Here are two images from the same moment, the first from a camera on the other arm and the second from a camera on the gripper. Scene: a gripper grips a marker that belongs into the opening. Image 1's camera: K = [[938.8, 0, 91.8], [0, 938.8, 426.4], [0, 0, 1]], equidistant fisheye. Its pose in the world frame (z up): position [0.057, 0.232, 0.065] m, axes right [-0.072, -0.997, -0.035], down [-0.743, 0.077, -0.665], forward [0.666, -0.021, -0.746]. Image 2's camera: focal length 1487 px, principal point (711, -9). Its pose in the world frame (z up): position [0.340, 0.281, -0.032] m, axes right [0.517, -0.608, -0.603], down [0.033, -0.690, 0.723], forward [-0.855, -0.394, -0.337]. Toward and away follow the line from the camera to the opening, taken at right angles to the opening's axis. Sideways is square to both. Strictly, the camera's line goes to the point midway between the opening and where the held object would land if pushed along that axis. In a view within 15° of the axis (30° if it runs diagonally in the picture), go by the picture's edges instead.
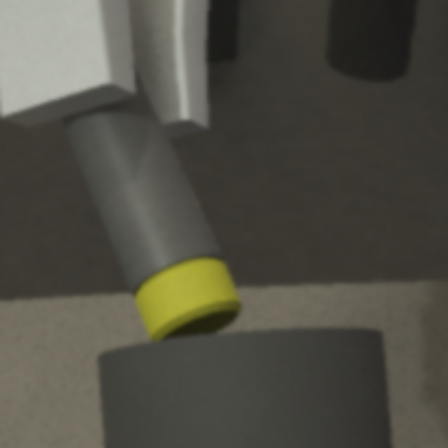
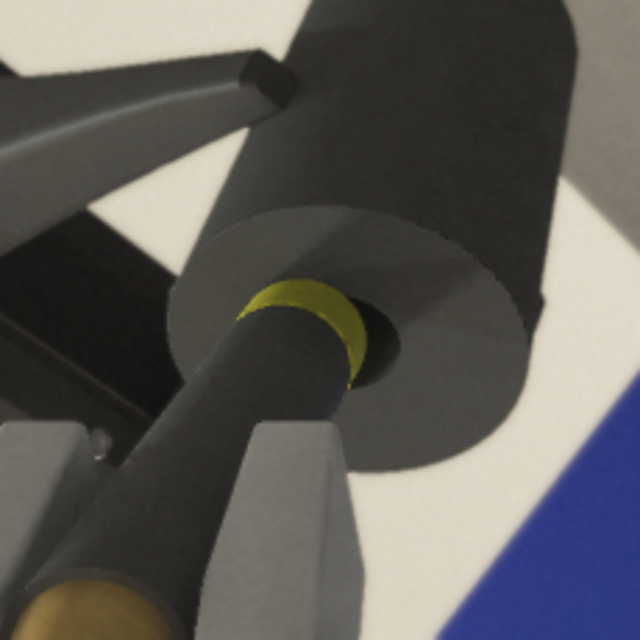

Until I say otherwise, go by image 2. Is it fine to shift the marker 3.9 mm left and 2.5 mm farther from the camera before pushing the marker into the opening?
Not yet. That move goes the wrong way. Swing the marker's back end 6° right and 19° farther from the camera, pivoting on its leading end. Shift the marker 3.9 mm right and 2.5 mm farther from the camera. Then push it straight in.
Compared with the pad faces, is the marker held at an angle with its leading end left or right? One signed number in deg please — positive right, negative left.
0
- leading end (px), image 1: (199, 329)
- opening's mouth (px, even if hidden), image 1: (230, 345)
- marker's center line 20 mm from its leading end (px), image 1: (152, 218)
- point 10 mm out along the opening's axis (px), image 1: (224, 281)
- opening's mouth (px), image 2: (337, 342)
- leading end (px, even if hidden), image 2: (304, 336)
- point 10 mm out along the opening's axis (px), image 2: (317, 402)
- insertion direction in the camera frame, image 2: [0.01, -0.50, 0.86]
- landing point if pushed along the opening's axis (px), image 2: (310, 319)
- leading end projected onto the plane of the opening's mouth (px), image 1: (200, 347)
